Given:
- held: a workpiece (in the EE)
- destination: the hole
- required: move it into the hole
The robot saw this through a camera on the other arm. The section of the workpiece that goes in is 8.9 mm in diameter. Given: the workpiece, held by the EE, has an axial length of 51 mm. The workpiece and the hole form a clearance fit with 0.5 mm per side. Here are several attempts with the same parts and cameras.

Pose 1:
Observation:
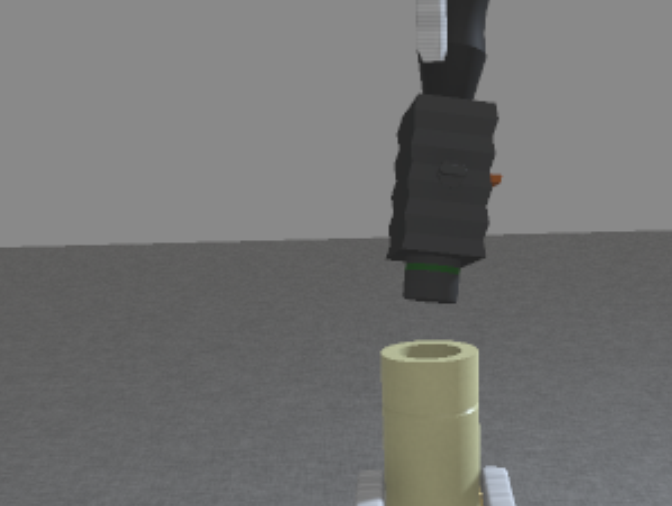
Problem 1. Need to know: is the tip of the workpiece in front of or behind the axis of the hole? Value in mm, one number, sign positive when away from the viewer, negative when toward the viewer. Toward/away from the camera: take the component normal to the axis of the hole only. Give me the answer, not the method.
13.7
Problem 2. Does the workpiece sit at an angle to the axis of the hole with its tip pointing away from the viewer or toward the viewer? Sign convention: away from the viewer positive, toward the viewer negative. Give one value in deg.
-14.5
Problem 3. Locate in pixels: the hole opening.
(429, 351)
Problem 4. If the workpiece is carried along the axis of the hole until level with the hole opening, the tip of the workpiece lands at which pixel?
(430, 331)
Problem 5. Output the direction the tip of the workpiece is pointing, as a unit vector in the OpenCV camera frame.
[-0.09, 1.00, -0.02]

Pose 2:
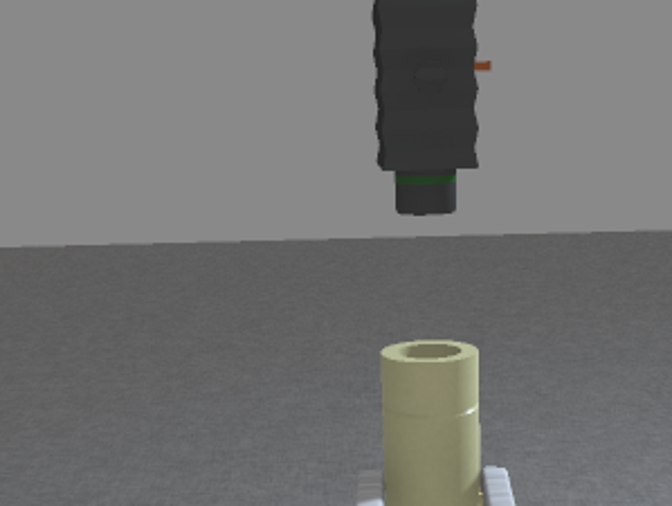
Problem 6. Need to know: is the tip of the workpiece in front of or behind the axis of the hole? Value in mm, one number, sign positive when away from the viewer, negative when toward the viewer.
0.0
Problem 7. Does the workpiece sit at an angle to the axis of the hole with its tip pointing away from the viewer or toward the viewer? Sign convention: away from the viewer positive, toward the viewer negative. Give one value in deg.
0.0
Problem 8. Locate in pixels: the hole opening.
(429, 351)
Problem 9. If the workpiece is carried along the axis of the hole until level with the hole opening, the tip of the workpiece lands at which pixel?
(429, 351)
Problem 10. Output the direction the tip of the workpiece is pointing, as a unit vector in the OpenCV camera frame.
[0.03, 0.97, 0.23]

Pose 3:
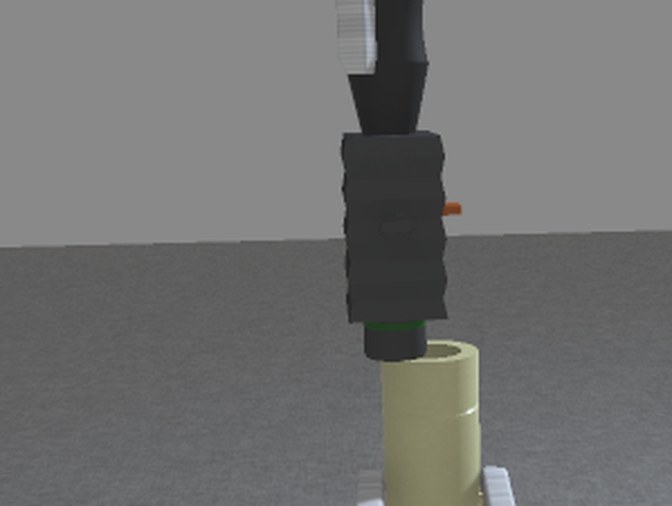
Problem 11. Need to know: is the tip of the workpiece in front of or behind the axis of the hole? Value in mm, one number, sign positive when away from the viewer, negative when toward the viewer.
-9.0
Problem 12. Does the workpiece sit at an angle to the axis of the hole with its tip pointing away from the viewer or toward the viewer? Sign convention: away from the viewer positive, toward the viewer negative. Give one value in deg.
0.0
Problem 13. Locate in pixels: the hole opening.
(429, 351)
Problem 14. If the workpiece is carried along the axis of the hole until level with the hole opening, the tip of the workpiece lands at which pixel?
(396, 366)
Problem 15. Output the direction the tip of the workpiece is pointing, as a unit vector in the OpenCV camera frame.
[0.03, 0.97, 0.23]

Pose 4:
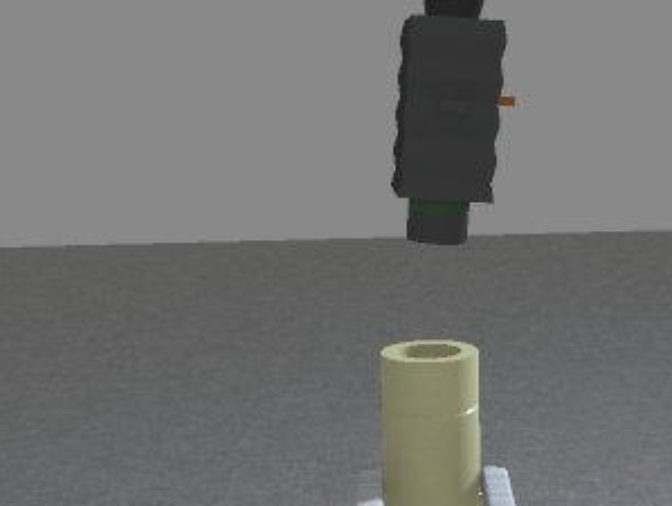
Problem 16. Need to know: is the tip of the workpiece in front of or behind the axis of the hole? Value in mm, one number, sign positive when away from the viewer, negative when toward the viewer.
-1.3
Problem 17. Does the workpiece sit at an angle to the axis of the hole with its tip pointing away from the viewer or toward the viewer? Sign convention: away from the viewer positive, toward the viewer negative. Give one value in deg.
0.1
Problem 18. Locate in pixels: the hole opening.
(429, 351)
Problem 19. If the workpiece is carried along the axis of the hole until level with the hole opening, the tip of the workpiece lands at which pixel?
(438, 352)
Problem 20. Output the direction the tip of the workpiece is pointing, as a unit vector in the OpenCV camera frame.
[-0.06, 0.97, 0.23]
